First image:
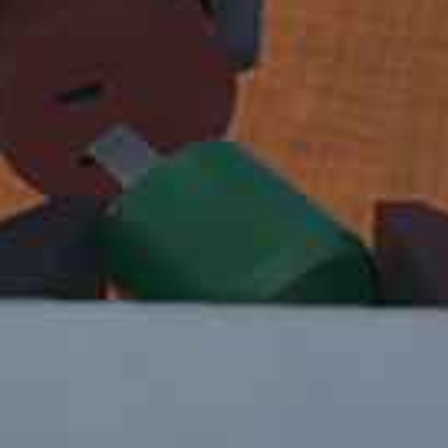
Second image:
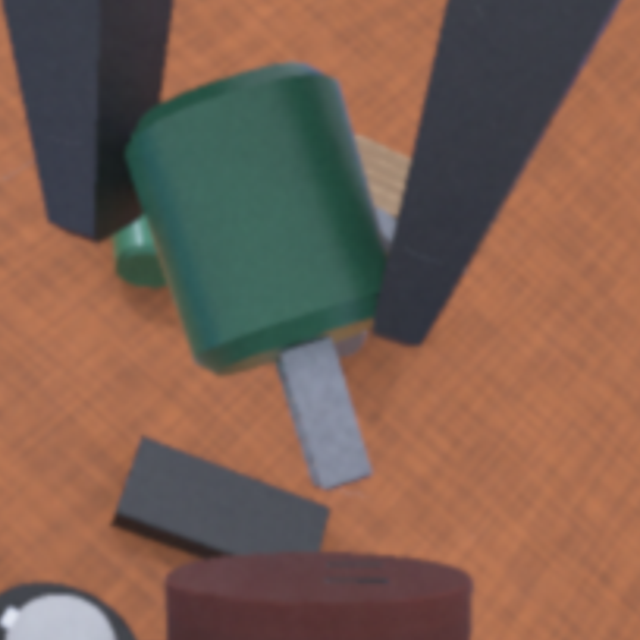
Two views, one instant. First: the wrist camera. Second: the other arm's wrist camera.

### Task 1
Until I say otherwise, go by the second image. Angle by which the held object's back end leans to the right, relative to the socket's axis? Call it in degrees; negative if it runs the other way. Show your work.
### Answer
Tip at (342, 482)
30 mm back along its center line: (268, 244)
If it were straight, that would be at (344, 231)
The difference has a component of 76.3 px to the left
At about 8.24 px/mm, that's 76.3 / 8.24 = 9.3 mm
Its back end leans asin(9.3 / 30) = 18° that way, so its tip points to the right
=> -18
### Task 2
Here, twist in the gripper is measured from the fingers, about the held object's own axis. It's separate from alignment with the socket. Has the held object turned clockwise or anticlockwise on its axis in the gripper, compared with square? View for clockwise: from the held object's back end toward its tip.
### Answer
anticlockwise
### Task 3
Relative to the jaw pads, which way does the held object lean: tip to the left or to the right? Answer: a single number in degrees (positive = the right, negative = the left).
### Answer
36
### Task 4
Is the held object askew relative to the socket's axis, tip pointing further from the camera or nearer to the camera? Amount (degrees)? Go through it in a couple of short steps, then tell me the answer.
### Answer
If it were straight, the held object would be seen about 85° from end-on
It's seen about 87° from end-on
Its back end leans 87 - 85 = 2° further from the camera, so its tip points nearer to the camera
=> 2° nearer
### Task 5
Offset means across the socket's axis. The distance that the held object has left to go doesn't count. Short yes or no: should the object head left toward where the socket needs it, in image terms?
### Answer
No
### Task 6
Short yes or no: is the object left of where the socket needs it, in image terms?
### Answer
Yes
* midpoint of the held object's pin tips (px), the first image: (119, 166)
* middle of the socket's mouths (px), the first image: (92, 127)
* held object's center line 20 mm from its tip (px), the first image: (190, 234)
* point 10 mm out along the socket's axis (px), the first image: (104, 163)
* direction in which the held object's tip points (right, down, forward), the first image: [-0.54, -0.45, 0.71]
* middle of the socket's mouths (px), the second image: (355, 571)
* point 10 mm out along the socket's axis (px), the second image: (356, 493)
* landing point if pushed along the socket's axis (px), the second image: (341, 571)
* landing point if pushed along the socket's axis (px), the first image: (104, 125)
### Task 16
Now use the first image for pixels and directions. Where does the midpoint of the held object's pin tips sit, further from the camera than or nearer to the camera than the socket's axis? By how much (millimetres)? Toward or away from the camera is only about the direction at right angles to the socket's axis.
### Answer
0.5 mm further
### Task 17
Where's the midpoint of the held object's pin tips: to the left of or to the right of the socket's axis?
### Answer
right
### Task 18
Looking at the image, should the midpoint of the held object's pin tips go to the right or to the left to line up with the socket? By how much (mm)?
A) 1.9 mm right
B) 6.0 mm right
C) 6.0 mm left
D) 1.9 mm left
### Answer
D
